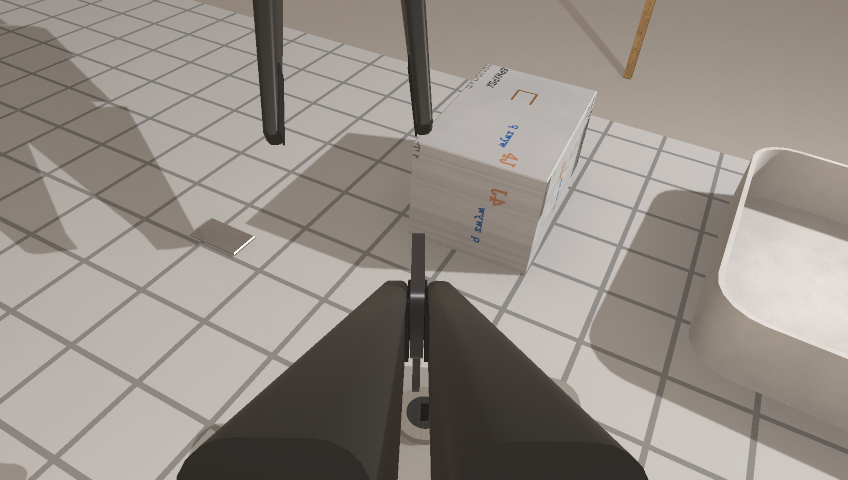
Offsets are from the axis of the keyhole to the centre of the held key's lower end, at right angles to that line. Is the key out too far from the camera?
No

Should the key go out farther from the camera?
Yes

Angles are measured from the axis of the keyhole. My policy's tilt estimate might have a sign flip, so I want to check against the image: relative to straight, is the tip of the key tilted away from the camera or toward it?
The tip is tilted away from the camera.

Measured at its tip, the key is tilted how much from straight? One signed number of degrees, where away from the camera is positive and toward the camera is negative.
+2°

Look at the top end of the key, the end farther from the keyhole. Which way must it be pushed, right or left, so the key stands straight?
Right

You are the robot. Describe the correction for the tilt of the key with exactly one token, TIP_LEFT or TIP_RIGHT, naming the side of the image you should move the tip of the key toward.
TIP_LEFT

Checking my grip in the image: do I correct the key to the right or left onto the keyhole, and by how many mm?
Right, 3 mm
